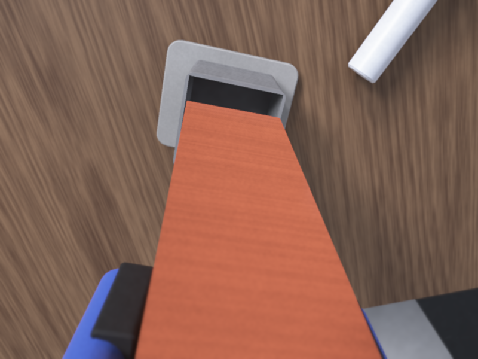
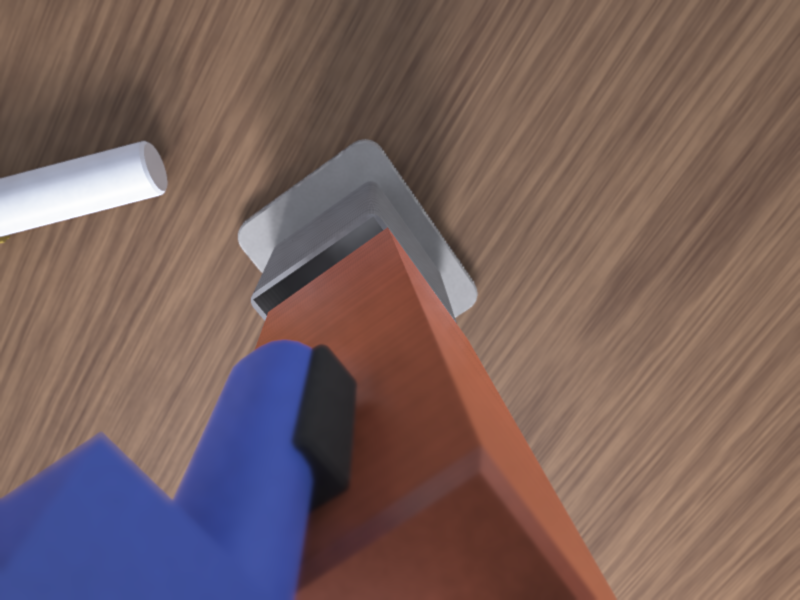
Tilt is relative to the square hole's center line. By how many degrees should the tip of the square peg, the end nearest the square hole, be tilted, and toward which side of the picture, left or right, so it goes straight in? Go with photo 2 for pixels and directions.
2° to the right
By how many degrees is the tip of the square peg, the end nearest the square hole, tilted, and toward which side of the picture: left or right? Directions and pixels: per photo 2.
2° to the left
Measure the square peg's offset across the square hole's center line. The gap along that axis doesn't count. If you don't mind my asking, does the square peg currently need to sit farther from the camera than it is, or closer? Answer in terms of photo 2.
farther
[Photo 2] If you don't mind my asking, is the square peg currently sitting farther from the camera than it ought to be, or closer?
closer
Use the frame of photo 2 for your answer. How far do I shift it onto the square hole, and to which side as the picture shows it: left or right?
3.7 mm to the left
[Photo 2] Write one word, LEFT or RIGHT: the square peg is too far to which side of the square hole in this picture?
RIGHT
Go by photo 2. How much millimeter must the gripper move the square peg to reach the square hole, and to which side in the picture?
3.7 mm to the left
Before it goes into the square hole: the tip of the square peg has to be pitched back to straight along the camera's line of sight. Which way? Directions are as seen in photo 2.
Toward the lens
